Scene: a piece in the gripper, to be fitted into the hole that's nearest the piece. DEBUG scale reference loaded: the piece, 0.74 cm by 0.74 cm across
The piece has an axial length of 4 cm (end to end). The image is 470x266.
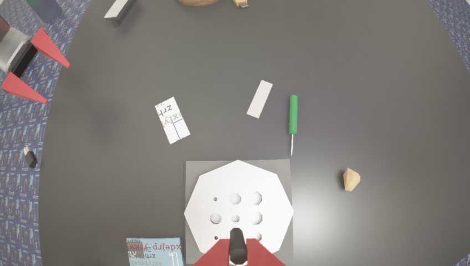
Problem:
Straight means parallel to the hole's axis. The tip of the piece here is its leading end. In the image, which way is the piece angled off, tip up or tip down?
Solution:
Tip up

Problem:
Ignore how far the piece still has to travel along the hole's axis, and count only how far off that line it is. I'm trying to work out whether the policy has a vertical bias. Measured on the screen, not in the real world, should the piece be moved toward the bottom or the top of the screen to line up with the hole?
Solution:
Top

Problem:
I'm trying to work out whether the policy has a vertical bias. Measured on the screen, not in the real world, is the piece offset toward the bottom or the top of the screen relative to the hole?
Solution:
Bottom

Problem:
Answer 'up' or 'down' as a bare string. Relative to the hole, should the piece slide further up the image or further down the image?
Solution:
up
